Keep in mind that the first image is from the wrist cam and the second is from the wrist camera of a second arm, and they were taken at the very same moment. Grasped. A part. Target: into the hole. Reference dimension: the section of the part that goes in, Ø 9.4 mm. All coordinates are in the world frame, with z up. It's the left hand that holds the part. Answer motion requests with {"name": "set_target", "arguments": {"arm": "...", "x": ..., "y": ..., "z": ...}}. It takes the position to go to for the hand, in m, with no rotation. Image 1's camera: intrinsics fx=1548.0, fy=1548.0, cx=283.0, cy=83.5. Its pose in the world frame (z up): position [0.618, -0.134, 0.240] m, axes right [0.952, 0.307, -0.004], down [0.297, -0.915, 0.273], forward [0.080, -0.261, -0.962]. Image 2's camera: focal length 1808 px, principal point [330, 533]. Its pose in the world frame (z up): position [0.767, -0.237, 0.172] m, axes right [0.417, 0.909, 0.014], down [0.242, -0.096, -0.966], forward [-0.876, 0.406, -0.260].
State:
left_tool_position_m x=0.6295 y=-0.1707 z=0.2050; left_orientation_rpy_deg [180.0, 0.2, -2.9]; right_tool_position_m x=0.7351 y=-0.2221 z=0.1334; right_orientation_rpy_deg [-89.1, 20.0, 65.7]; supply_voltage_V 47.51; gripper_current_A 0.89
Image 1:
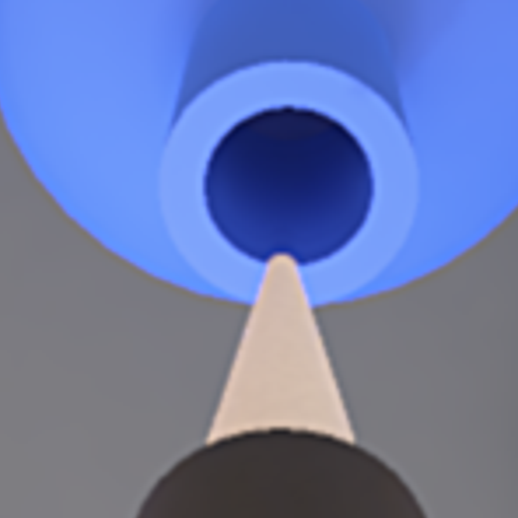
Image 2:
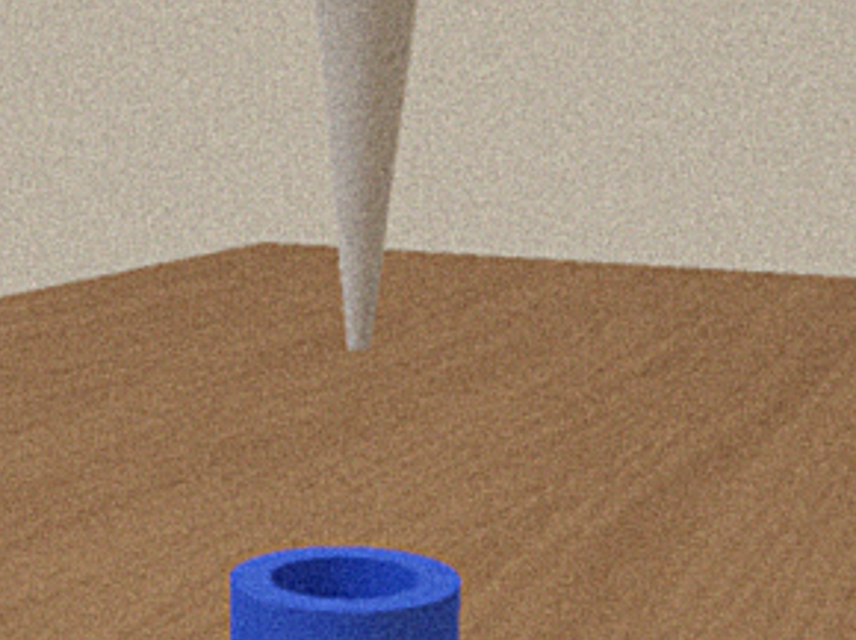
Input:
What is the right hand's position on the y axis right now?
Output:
-0.2221 m
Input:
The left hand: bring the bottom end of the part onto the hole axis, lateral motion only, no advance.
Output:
{"name": "set_target", "arguments": {"arm": "left", "x": 0.6304, "y": -0.1721, "z": 0.2050}}
